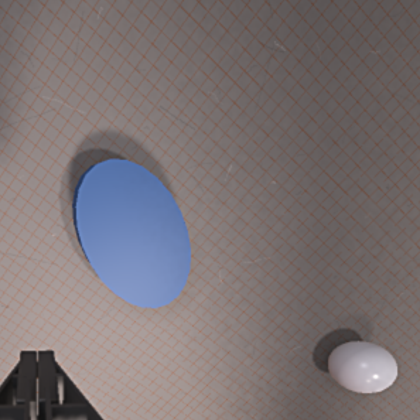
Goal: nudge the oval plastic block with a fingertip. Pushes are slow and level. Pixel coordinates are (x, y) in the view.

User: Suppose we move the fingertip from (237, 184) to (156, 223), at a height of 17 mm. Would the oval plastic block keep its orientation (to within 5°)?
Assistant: Yes
